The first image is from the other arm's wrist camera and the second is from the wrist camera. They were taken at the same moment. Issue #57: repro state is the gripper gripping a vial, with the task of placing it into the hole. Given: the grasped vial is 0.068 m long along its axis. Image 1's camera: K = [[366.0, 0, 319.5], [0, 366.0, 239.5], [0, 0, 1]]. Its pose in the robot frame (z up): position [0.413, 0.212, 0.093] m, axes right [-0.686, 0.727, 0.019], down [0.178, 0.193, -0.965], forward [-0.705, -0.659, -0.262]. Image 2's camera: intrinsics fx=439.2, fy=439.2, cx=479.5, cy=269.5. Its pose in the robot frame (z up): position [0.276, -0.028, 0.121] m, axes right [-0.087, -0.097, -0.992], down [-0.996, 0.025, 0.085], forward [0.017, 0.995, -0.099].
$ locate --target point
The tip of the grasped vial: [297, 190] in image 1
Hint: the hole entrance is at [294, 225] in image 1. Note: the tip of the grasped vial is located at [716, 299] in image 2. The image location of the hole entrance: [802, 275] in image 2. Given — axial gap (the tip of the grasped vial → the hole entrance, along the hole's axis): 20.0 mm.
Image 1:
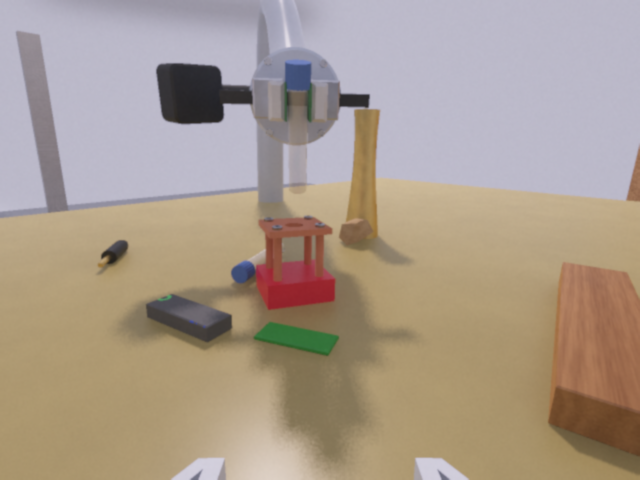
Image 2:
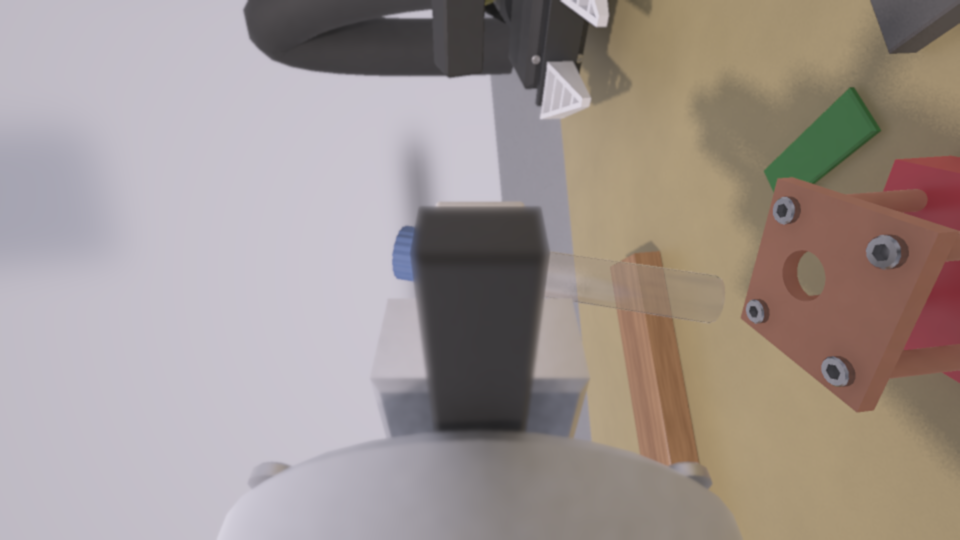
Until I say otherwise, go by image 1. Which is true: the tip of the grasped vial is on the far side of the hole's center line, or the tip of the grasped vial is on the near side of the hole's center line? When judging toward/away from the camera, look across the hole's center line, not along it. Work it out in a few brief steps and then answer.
Image 1: tip at [297, 190], hole at [294, 225]
Image 2: tip at [716, 299], hole at [802, 275]
Let g be the gap along the axis, d the offset away from image 1's camera, and s the offset to the right in image 1
s ≈ 2.1 mm
In image 1 it looks 20.1 mm out along the axis: 0.97 g + 0.22 d = 20.1
In image 2 it looks 3.3 mm across the axis (down is positive): 0.73 d + 0.69 s = 3.3
Solving: g = 20.1 mm, d = 2.5 mm
=> Far side
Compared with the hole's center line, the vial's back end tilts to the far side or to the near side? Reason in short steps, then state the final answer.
If it were straight, the vial would be seen about 83° from end-on
It's seen about 62° from end-on
Its back end leans 83 - 62 = 21° to the near side, so its tip points to the far side
=> Near side
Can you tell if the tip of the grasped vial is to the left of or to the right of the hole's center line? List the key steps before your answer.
Tip at [297, 190], hole at [294, 225]
Gap along the axis ≈ 20.0 mm
Pushed straight in, it lands at [297, 224]
Its miss has a component of 3.5 px right
Scale that way ≈ 1.7 px/mm
Offset = 3.5 / 1.7 = 2.1 mm
=> Right
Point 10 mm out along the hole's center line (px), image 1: [294, 208]
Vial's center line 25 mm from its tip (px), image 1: [297, 149]
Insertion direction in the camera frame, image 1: [-0.02, 0.96, 0.26]
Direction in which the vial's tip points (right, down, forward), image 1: [-0.04, 0.81, 0.58]
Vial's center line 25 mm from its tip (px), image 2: [591, 281]
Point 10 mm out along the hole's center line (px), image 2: [758, 279]
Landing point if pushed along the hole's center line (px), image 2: [805, 291]
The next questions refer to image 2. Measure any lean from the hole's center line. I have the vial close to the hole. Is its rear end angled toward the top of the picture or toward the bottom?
Top
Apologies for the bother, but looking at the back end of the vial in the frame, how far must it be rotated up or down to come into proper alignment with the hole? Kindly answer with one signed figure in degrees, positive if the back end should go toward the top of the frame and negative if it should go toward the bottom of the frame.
-15°
